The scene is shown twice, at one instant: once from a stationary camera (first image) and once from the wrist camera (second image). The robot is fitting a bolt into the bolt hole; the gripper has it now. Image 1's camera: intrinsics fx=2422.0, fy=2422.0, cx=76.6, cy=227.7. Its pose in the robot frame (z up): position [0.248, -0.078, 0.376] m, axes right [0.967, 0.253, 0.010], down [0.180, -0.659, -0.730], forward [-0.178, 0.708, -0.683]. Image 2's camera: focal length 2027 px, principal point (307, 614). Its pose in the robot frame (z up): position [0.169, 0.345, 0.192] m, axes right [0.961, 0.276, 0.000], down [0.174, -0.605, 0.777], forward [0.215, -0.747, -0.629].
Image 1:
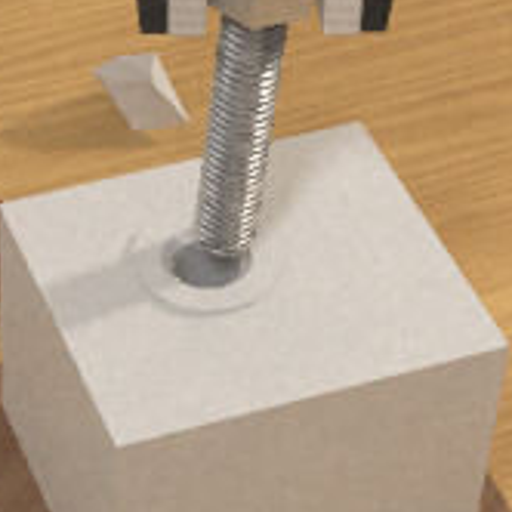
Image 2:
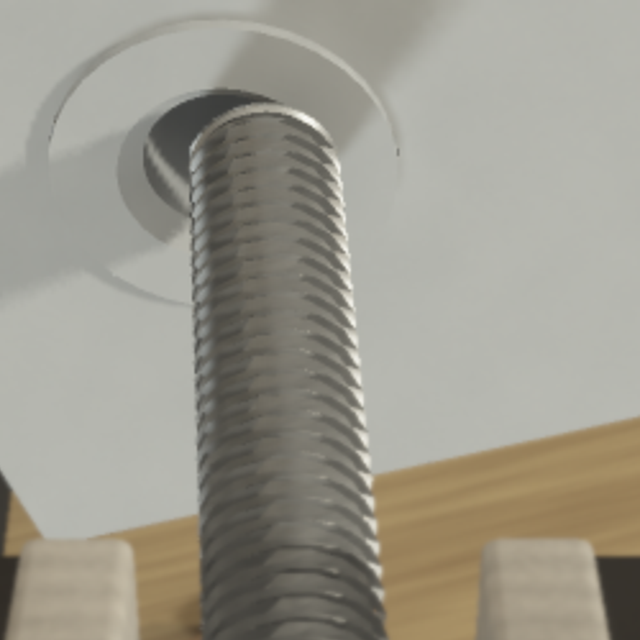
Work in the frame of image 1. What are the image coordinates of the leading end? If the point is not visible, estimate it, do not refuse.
(223, 235)

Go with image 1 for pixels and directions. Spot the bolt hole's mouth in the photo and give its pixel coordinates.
(206, 257)

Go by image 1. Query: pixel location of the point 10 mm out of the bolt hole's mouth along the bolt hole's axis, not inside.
(209, 217)

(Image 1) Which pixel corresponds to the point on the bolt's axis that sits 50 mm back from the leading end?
(254, 24)

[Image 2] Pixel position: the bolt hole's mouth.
(223, 177)

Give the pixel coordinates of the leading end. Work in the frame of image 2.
(263, 161)

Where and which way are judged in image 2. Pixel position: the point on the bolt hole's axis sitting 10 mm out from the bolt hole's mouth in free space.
(220, 261)

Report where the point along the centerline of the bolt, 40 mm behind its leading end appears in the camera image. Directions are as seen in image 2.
(288, 553)

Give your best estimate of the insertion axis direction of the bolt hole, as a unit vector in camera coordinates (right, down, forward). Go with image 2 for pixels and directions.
[0.00, -0.78, 0.63]

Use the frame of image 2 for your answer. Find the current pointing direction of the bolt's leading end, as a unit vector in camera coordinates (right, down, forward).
[-0.05, -0.78, 0.63]

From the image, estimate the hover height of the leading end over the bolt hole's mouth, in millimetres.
2.4 mm

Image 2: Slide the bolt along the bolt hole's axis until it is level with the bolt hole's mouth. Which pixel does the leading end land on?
(264, 142)

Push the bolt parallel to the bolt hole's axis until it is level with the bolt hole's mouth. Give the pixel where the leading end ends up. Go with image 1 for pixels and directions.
(223, 244)

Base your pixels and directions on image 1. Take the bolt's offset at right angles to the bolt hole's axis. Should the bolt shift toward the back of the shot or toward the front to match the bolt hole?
Toward the front

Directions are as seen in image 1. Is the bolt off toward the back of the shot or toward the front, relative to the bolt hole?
Toward the back

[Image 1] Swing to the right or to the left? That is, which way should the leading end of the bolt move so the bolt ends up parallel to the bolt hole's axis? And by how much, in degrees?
Right, 3°

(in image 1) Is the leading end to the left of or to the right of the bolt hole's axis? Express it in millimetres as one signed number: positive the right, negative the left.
+2.9

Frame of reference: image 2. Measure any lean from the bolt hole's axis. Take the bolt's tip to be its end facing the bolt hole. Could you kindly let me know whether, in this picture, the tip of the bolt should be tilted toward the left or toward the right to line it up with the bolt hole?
The tip should be tilted toward the right.

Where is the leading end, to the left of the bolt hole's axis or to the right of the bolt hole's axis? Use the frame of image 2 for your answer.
Right

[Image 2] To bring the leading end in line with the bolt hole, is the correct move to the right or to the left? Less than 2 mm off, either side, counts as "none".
Left
